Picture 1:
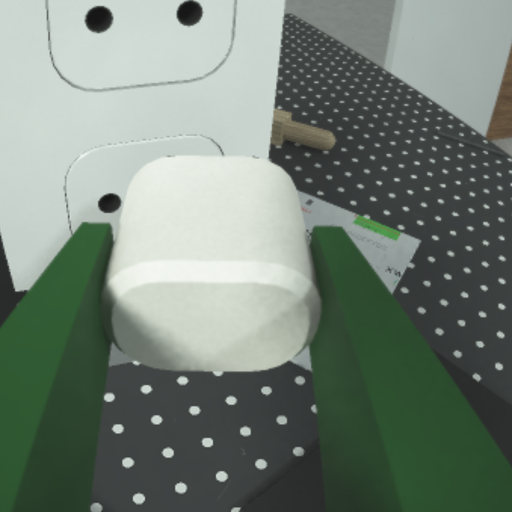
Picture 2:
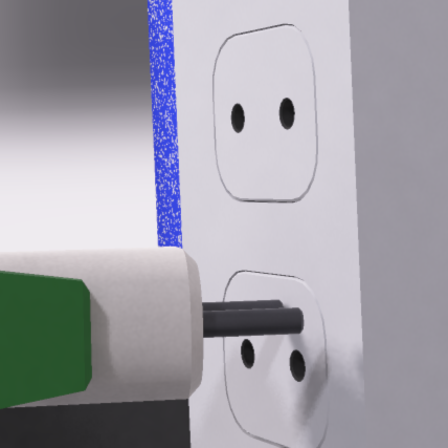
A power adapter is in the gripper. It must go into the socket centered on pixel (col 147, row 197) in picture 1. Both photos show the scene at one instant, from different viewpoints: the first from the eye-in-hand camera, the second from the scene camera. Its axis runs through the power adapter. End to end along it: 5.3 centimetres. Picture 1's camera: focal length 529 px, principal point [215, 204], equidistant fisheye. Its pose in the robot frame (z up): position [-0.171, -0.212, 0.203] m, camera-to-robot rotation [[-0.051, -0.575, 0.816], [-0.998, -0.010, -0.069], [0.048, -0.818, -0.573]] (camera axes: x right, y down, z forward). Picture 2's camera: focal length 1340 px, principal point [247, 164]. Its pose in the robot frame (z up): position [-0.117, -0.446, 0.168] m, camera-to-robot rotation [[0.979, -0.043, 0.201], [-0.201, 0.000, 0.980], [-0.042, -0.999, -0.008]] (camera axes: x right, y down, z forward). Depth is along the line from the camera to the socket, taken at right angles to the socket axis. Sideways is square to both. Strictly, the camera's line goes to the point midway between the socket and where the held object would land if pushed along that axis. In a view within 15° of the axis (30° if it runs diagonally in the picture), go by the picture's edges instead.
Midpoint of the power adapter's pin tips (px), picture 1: [213, 162]
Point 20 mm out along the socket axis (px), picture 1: [169, 248]
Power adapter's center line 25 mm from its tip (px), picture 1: [212, 225]
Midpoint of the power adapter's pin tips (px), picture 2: [291, 315]
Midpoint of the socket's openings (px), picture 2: [271, 359]
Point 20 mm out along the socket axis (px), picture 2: [173, 371]
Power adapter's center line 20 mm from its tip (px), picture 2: [176, 320]
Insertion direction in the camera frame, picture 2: [0.88, -0.04, 0.47]
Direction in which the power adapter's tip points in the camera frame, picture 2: [0.99, -0.02, 0.15]
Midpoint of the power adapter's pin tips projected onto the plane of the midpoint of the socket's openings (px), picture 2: [310, 313]
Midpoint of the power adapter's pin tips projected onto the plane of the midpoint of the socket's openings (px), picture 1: [207, 155]

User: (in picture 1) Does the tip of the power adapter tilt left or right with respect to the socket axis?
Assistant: Right

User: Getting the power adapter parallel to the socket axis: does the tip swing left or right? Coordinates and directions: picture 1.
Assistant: Left

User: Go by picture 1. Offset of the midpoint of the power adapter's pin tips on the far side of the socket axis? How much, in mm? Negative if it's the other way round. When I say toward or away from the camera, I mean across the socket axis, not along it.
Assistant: -2.9

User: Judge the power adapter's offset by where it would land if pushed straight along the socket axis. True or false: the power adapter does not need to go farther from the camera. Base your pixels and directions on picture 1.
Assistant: False

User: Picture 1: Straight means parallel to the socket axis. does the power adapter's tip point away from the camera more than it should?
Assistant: yes

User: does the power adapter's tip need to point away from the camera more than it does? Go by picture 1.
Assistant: no

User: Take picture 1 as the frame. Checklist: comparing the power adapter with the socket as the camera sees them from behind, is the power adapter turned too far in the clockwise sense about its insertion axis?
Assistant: No

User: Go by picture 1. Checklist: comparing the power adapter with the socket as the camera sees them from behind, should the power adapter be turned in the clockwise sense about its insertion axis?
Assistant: Yes

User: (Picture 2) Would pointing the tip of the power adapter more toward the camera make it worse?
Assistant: Yes
